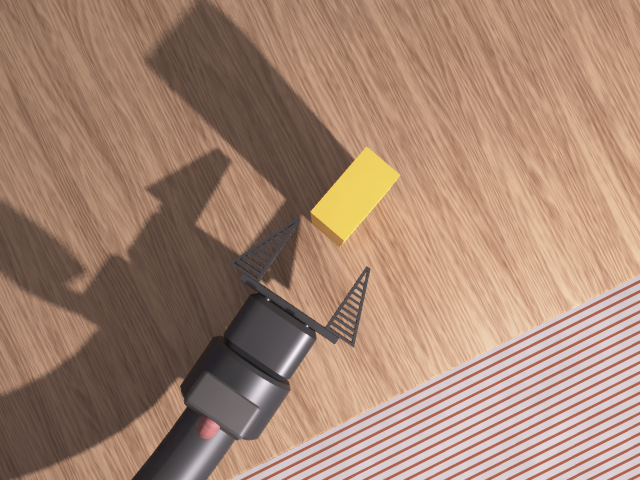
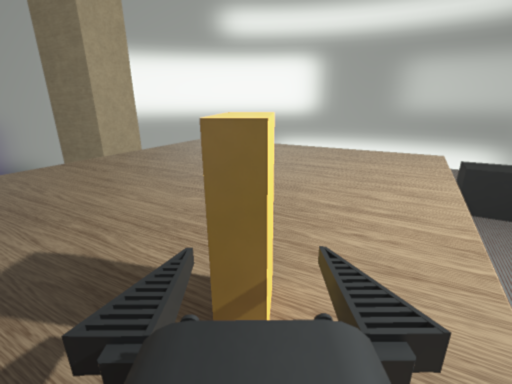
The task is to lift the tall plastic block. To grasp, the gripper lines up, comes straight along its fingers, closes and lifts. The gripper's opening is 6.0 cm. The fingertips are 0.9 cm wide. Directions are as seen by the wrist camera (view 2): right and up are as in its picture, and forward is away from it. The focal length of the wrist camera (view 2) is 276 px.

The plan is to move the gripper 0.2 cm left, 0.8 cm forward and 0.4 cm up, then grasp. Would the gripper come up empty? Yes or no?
No

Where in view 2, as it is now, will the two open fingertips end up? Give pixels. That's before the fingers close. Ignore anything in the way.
(192, 244) and (310, 243)

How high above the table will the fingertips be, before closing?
6.5 cm

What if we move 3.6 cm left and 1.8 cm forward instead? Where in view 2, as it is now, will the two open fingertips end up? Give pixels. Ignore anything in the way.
(135, 247) and (244, 246)

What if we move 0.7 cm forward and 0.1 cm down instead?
(197, 254) and (315, 253)

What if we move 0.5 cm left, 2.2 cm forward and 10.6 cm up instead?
(194, 57) and (301, 56)

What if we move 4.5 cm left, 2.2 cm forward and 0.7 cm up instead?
(121, 234) and (228, 233)
